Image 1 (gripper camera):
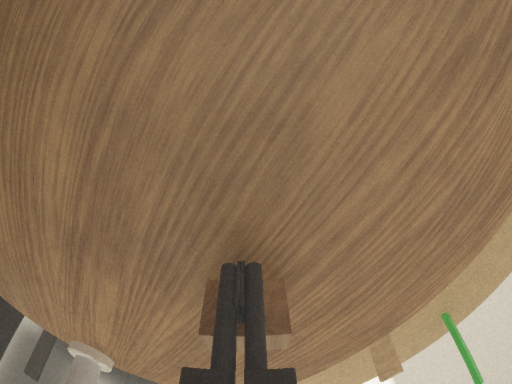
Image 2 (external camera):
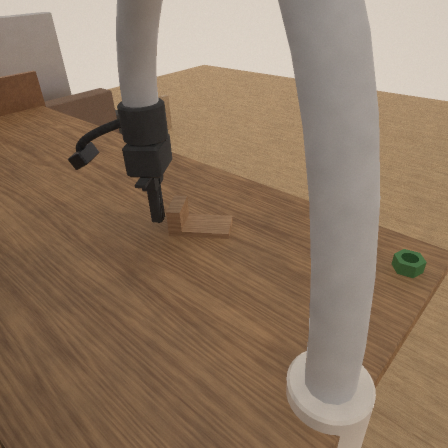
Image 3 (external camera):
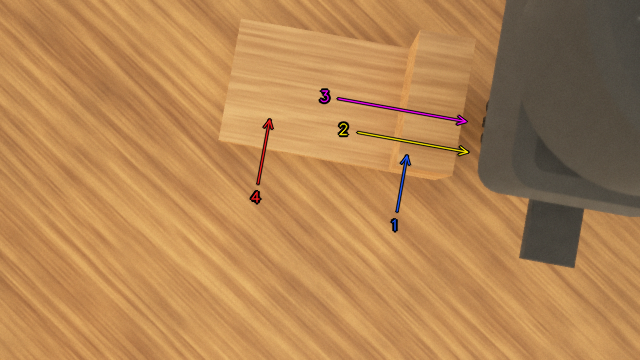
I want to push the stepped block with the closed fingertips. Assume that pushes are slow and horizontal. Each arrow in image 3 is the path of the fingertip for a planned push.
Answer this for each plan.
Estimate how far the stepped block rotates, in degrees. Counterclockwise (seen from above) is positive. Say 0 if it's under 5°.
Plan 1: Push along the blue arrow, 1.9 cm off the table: 11
